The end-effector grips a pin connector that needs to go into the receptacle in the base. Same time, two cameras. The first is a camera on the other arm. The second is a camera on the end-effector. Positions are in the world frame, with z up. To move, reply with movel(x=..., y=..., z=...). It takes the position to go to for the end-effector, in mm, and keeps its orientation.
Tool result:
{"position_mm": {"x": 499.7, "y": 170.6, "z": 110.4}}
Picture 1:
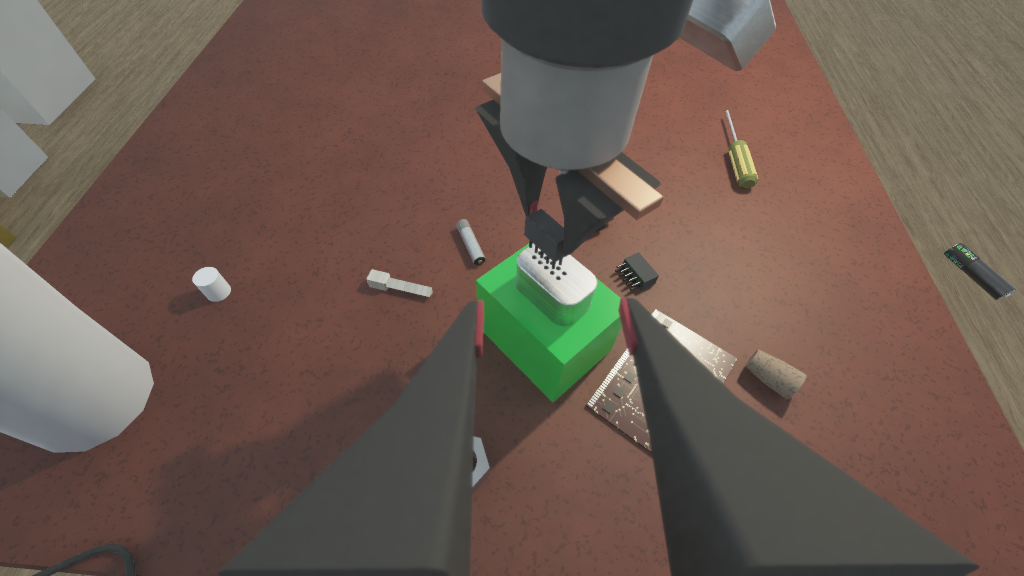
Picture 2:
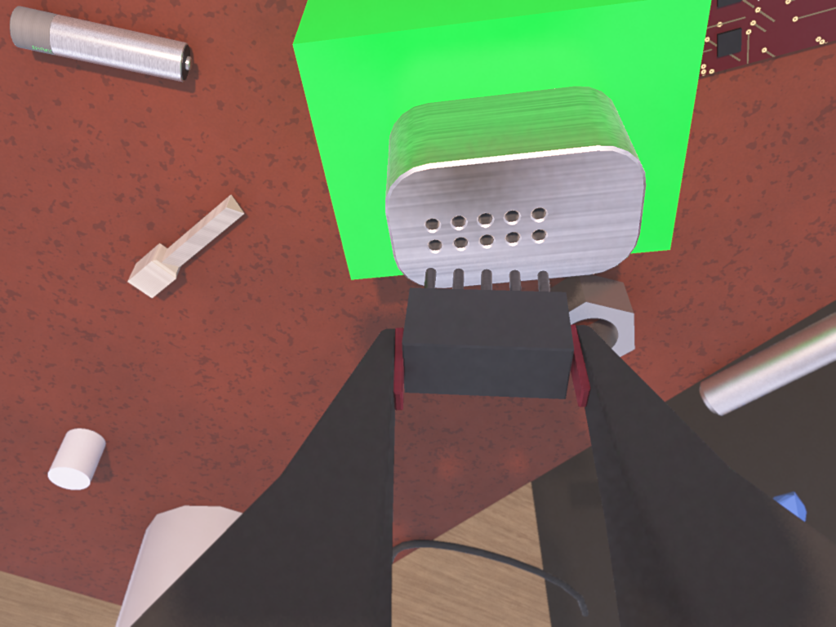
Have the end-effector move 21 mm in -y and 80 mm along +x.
movel(x=579.7, y=149.6, z=110.4)

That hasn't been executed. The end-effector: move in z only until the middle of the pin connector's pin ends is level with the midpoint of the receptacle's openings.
movel(x=499.7, y=170.6, z=99.0)
